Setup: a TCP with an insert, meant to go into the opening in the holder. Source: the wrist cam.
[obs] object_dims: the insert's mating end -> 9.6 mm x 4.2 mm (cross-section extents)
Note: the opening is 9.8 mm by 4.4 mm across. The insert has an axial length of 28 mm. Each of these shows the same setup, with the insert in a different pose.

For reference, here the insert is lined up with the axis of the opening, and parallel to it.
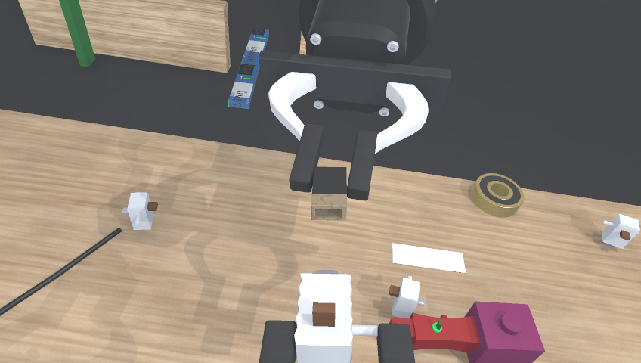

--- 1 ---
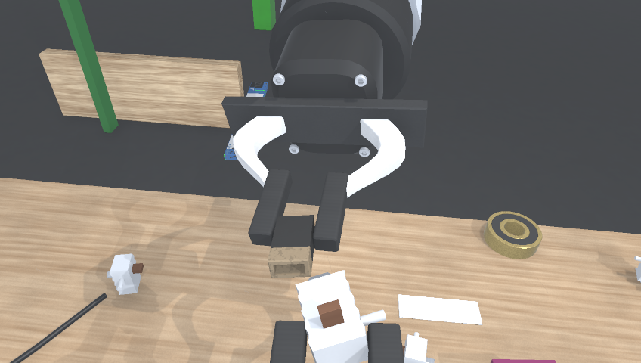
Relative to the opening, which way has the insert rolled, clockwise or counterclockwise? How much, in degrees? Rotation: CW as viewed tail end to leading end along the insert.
counterclockwise, 5°
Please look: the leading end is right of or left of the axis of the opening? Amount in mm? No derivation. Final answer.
right, 10 mm
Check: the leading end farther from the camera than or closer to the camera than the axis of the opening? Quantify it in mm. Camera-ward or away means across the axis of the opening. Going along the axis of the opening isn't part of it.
farther, 1 mm
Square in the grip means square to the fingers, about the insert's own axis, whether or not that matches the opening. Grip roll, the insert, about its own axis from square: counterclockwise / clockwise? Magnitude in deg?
counterclockwise, 10°
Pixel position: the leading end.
[319, 277]
